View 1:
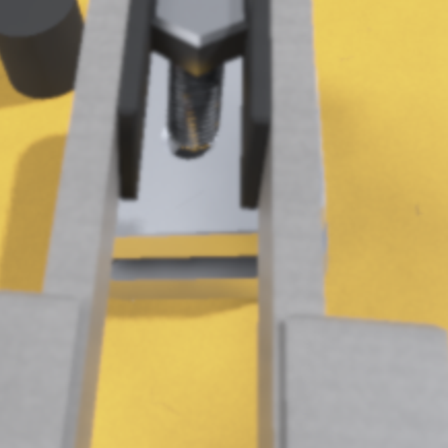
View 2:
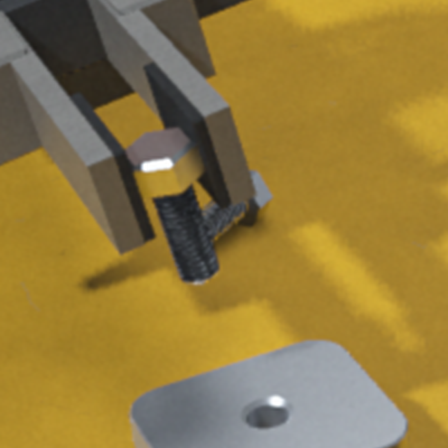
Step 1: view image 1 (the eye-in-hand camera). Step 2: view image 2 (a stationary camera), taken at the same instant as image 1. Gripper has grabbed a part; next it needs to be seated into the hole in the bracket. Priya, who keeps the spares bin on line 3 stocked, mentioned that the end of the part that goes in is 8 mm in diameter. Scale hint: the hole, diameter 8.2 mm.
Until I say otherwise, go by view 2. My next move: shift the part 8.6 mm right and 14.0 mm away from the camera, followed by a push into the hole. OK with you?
Not yet. That move goes the wrong way. Tilt the part's rear end 9° right and 2° away from the camera, pivoting on its leading end. Shift the part 8.6 mm right and 14.0 mm toward the camera. Then slide it straight in.
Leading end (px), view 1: [192, 128]
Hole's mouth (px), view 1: [189, 137]
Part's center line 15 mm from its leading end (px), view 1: [196, 64]
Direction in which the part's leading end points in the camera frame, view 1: [0.02, 0.67, 0.74]
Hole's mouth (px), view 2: [267, 413]
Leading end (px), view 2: [200, 272]
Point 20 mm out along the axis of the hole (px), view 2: [255, 323]
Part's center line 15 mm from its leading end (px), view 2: [177, 206]
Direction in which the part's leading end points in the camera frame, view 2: [0.21, 0.77, 0.60]
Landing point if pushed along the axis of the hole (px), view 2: [216, 378]
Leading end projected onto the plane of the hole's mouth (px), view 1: [210, 214]
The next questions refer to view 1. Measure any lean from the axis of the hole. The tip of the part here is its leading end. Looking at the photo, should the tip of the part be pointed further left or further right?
It should be pointed further right.
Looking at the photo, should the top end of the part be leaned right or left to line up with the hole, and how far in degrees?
Left, 9°
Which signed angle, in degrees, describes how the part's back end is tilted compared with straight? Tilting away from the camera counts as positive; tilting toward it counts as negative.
-2°
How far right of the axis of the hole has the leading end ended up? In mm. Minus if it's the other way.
+0.8
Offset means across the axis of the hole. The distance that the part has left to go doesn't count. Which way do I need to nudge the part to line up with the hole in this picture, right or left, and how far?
Left, 0.8 mm
